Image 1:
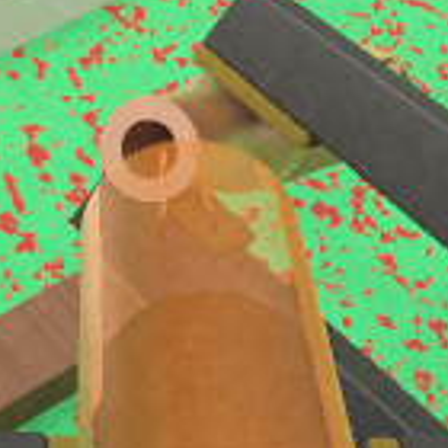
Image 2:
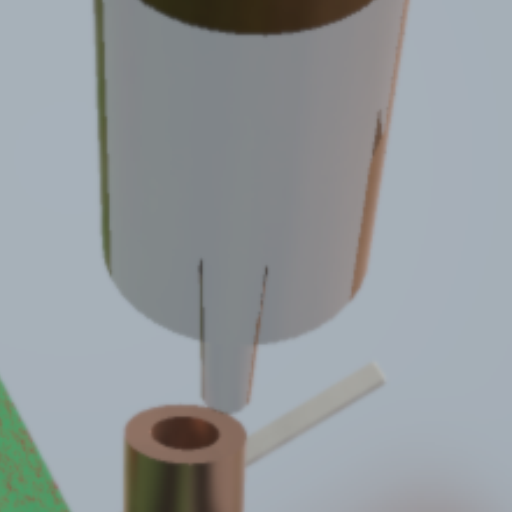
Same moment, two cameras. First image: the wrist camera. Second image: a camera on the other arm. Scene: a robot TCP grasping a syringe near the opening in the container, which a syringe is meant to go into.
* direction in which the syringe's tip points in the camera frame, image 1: [0.01, -0.23, 0.97]
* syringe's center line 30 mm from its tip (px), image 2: (242, 119)
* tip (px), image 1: (180, 158)
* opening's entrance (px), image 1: (149, 149)
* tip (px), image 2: (225, 393)
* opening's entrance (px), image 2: (185, 432)
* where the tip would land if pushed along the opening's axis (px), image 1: (197, 154)
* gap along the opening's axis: 6 mm
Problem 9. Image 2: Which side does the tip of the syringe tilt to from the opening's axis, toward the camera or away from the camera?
away
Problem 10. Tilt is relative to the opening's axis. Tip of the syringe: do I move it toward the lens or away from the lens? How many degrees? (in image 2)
Toward the lens, 27°
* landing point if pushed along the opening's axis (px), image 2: (223, 457)
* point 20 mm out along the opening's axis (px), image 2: (191, 207)
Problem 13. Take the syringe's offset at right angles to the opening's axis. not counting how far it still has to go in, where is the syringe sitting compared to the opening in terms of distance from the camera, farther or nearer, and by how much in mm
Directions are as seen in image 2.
nearer, 4 mm
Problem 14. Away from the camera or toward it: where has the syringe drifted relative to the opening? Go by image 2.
Toward it
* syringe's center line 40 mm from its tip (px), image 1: (205, 369)
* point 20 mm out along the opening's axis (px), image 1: (77, 166)
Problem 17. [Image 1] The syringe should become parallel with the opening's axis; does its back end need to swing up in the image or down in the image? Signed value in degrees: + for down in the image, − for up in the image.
-23
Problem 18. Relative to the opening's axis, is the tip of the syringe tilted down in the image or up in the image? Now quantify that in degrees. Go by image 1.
up, 23°
